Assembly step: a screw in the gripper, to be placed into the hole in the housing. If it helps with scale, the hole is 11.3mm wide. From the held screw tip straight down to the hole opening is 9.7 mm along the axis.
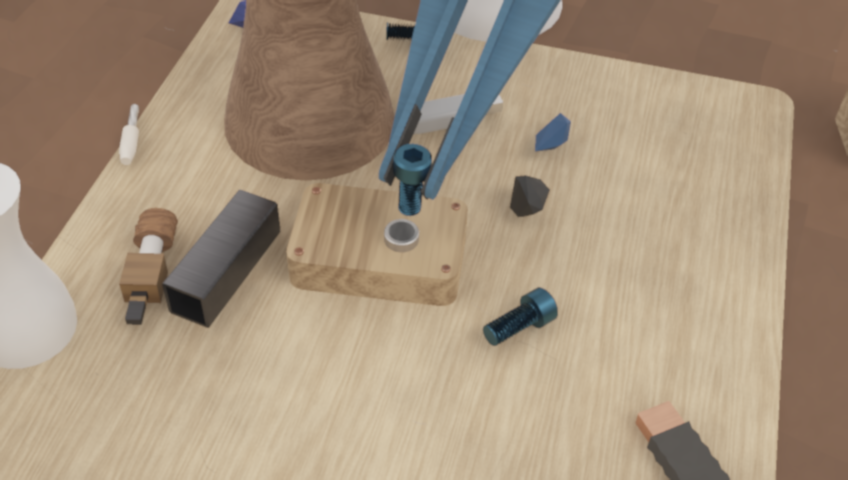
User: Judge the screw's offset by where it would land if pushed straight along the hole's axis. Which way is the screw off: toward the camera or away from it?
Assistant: Away from the camera, 4.3 mm.

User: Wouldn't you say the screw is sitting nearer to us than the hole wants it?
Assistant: No

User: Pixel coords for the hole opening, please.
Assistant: (401, 231)

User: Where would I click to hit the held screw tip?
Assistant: (409, 208)

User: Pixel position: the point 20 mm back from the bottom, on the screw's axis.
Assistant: (411, 174)

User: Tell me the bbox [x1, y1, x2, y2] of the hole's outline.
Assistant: [388, 221, 414, 241]

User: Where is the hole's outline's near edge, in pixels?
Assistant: (401, 241)

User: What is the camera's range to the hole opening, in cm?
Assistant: 45.2 cm

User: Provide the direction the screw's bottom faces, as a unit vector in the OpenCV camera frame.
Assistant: [-0.05, 0.66, 0.75]

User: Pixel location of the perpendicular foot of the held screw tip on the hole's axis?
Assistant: (401, 215)

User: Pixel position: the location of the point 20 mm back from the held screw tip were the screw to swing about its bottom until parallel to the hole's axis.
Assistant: (410, 174)

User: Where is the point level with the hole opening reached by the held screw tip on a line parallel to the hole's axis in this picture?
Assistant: (409, 224)
